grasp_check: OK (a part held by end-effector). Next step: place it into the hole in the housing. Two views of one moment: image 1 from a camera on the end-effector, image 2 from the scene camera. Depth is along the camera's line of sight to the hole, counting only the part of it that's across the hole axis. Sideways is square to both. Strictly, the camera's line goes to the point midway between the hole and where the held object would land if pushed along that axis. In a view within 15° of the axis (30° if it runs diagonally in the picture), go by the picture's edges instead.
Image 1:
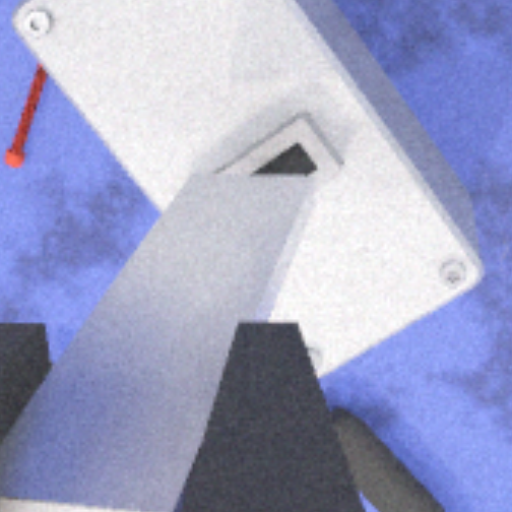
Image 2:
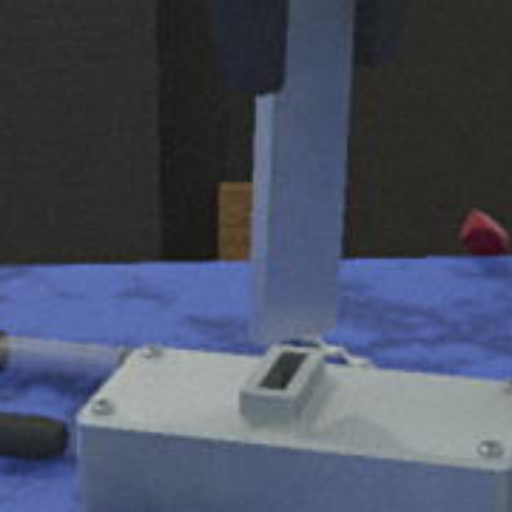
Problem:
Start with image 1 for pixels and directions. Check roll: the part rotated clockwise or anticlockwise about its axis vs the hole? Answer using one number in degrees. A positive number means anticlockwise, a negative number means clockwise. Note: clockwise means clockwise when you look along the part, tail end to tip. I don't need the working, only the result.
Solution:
-35

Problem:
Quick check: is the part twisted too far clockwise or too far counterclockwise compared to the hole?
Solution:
clockwise

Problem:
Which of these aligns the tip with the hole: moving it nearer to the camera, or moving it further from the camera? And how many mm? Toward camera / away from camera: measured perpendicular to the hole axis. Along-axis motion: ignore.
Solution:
3.5 mm further

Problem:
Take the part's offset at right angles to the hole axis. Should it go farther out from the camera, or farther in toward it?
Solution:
Farther out from the camera, 3.5 mm.

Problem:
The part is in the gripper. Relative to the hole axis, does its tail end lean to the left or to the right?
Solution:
Left

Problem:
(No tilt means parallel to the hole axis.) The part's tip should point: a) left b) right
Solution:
a

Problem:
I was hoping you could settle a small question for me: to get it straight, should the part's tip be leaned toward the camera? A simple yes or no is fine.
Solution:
No
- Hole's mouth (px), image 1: [258, 189]
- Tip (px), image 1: [253, 187]
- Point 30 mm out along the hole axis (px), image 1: [231, 257]
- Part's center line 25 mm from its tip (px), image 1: [216, 252]
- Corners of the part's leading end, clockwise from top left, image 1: [192, 172], [315, 175], [315, 203], [194, 199]
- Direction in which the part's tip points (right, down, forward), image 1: [0.11, -0.49, 0.86]
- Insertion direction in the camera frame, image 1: [0.04, -0.46, 0.89]
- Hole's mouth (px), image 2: [283, 370]
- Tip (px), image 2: [292, 335]
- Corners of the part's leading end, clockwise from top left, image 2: [247, 341], [321, 325], [336, 330], [262, 346]
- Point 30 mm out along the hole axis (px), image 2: [284, 236]
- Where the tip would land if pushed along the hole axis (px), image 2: [292, 375]
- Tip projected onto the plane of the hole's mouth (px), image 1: [260, 170]

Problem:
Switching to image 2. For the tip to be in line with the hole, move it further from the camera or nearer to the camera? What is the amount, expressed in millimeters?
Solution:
3.1 mm further

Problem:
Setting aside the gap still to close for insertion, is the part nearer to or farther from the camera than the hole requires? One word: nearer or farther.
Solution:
nearer

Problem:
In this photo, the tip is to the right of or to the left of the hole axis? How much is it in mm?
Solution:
1.9 mm right
